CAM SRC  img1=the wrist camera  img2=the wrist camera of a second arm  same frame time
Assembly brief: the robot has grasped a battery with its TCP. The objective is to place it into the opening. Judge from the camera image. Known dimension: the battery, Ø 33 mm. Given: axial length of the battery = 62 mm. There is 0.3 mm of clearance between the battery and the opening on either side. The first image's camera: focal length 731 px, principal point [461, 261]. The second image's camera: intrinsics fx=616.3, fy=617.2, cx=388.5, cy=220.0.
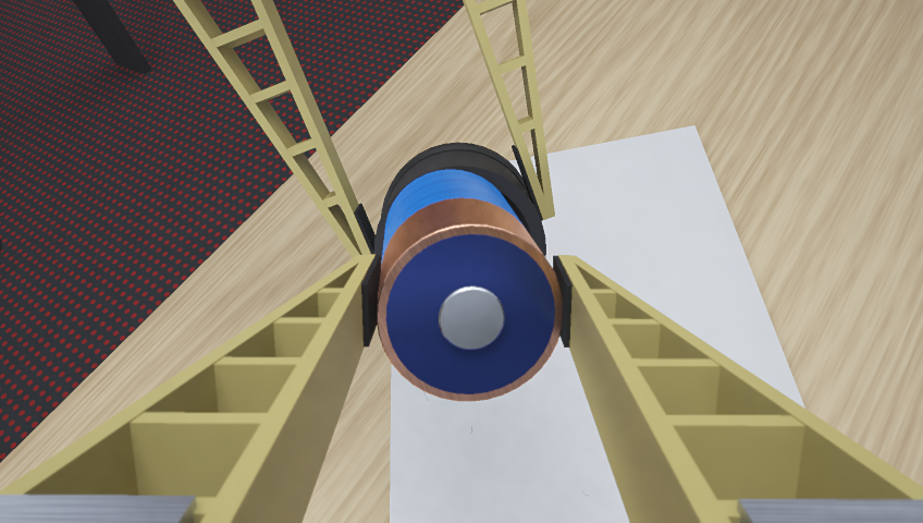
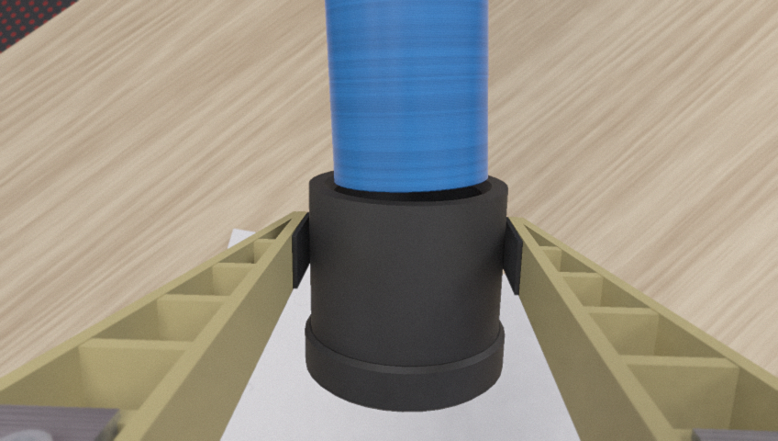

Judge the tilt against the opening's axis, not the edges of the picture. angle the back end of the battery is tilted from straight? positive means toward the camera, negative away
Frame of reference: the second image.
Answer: -2.2°
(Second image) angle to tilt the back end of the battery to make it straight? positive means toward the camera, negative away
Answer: +2.2°
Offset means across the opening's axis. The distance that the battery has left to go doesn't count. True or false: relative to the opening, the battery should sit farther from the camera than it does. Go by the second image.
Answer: True
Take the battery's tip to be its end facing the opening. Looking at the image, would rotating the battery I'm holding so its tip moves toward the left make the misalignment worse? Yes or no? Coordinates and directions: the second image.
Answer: No
